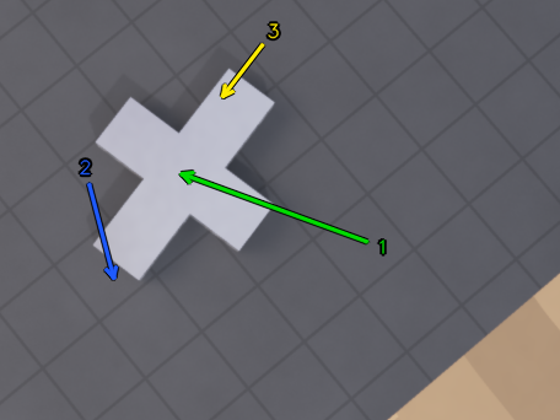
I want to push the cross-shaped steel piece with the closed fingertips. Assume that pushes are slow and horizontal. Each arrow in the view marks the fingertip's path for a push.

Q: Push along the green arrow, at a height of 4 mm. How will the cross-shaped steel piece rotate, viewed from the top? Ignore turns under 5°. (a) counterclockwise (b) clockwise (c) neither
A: c
